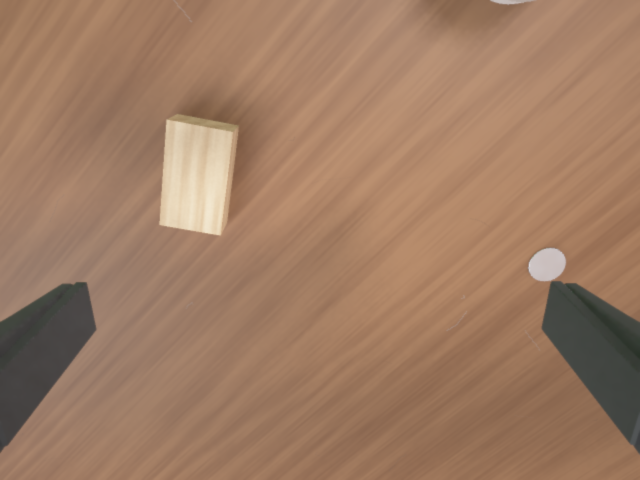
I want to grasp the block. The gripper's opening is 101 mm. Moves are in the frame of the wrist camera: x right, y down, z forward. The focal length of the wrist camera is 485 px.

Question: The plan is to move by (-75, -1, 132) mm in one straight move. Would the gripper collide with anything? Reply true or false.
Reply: false

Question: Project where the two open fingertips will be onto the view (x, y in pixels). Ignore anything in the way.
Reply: (64, 268) and (269, 267)

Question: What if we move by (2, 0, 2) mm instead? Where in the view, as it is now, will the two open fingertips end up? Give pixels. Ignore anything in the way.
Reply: (105, 304) and (549, 303)

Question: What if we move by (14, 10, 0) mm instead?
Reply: (154, 352) and (608, 351)

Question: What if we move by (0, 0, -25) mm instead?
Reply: (23, 325) and (612, 324)

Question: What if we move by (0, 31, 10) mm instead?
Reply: (112, 427) and (525, 426)

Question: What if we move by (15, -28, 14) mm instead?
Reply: (178, 187) and (578, 187)
